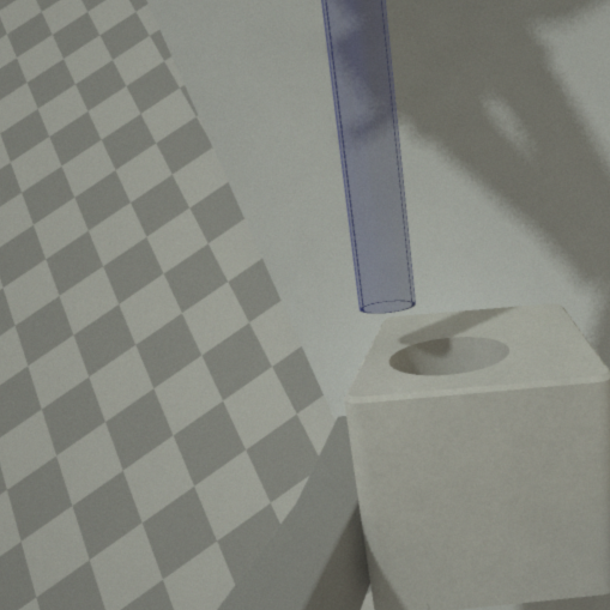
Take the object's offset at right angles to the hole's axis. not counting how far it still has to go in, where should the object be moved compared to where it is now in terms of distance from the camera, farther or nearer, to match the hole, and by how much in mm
nearer, 5.1 mm
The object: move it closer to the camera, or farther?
Closer
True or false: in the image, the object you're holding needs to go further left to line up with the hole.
False
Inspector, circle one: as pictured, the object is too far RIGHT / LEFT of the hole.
Left
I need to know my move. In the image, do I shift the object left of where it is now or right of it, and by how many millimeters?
Right of it, 8.7 mm
